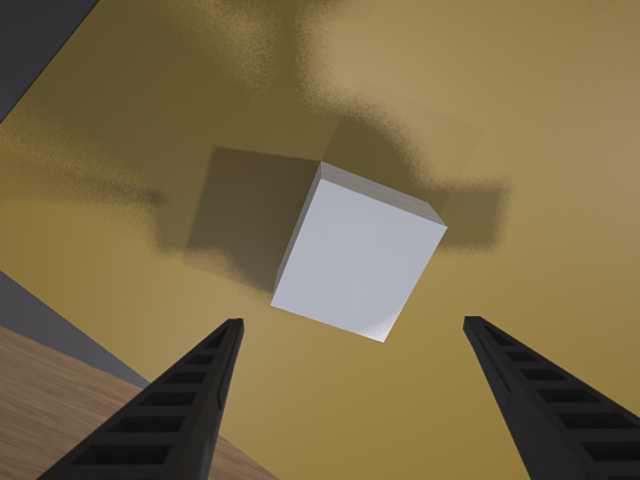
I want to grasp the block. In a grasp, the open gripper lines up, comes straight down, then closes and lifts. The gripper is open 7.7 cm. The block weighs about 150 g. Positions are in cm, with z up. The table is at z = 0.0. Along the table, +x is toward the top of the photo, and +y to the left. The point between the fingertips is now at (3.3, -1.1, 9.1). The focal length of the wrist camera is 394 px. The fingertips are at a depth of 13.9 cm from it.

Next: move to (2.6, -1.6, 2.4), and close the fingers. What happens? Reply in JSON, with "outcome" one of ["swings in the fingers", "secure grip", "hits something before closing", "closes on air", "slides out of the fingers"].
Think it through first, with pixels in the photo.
Open fingertips: (278, 257) and (428, 255)
Their height above the table: 2.4 cm
Way in: clear.
The fingers overlap it by 1.2 cm from their tips.
Width at the pads: 7.0 cm
Once gripped, the pads press on it about 20° from head-on.
Weight: about 150 g
Center of mass: (352, 252), 0.0 cm horizontally from the middle of where it's gripped
The pads can hold that.
Answer: {"outcome": "secure grip"}
